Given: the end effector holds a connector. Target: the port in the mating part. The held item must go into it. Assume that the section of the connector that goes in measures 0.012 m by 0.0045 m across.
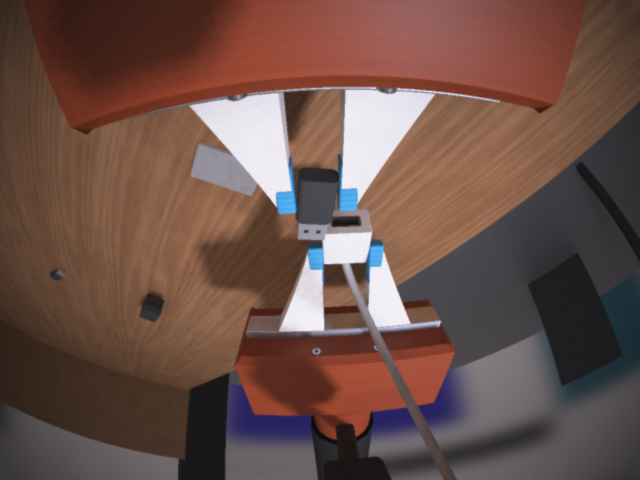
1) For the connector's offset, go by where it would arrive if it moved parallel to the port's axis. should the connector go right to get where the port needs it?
yes

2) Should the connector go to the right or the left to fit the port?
It should go to the right.

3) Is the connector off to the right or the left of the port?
It's off to the left.

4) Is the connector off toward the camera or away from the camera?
toward the camera

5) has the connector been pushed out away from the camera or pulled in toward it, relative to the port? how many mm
pulled in toward the camera, 10 mm

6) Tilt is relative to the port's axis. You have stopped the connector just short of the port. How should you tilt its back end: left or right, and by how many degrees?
Left, 7.7°

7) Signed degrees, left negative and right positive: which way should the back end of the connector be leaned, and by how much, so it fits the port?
-7.7°
